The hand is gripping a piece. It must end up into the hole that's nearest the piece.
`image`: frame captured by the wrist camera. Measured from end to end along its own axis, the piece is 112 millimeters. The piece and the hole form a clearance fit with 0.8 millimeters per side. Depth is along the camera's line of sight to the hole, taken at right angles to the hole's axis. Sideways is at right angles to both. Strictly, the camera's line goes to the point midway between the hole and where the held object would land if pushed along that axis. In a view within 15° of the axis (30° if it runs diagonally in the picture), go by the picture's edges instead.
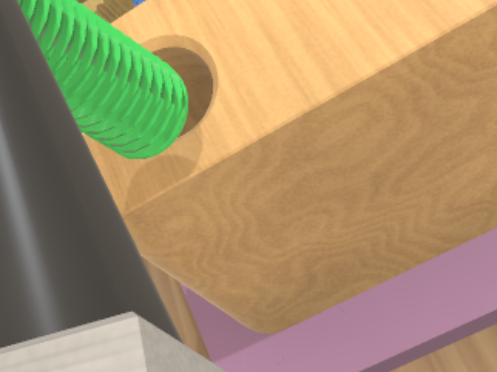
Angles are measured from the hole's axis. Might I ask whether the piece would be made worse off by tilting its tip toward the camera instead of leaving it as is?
Yes
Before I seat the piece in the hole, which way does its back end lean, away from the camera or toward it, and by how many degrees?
Away from the camera, by 2.6 degrees.
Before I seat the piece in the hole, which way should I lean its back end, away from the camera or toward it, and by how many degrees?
Toward the camera, by 2.6 degrees.
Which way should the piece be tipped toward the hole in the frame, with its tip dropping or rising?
dropping
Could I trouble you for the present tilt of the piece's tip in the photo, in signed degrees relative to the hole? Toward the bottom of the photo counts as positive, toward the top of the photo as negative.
-5.7°
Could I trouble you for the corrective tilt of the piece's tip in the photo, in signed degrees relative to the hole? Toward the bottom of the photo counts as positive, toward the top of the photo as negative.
+5.7°
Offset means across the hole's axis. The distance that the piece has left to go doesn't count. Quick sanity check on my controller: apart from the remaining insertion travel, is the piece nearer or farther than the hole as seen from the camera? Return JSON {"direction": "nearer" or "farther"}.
{"direction": "nearer"}
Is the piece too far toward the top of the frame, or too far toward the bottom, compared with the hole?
Too far toward the bottom
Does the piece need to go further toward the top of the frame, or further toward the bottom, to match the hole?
Further toward the top
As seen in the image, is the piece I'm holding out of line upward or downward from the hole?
downward
